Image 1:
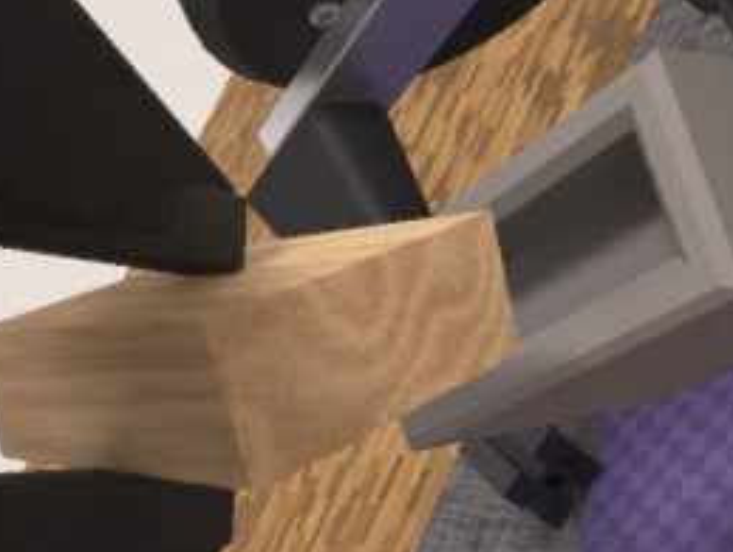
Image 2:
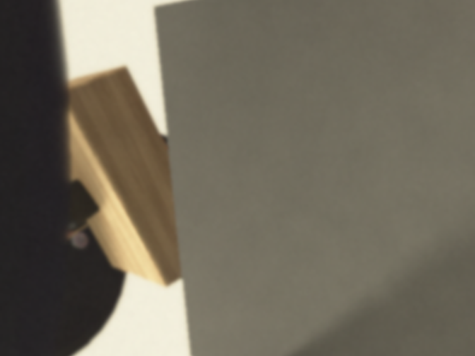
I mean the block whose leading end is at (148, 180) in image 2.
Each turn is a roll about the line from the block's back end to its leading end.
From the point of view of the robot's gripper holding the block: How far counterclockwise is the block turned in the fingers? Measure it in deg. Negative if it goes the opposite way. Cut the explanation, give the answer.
+2
